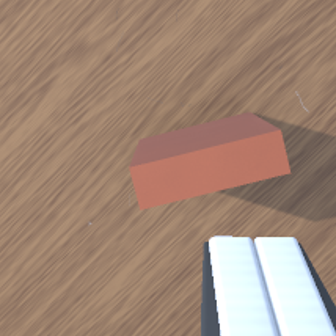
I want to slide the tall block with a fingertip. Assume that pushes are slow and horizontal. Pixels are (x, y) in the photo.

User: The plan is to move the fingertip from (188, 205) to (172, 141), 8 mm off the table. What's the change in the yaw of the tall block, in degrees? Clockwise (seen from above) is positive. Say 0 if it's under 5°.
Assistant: 38
